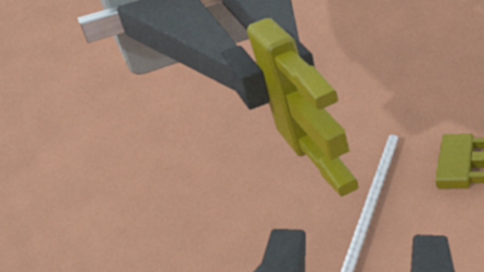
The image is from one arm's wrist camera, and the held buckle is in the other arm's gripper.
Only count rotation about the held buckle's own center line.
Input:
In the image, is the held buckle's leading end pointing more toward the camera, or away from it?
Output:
Toward

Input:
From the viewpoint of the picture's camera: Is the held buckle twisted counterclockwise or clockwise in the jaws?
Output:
Counterclockwise

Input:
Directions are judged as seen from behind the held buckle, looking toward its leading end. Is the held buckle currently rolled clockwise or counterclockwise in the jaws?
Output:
Clockwise

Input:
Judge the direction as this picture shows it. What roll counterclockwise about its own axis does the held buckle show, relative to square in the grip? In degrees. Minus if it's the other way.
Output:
3
